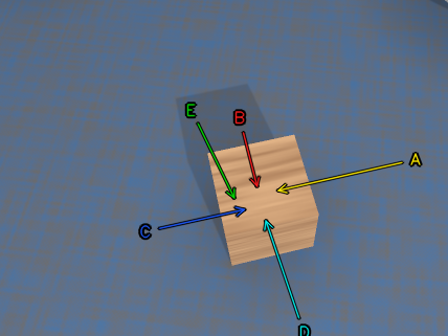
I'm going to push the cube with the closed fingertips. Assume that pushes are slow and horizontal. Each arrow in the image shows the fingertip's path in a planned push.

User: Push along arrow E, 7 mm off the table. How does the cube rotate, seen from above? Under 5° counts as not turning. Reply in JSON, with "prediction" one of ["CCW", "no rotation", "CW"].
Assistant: {"prediction": "CCW"}
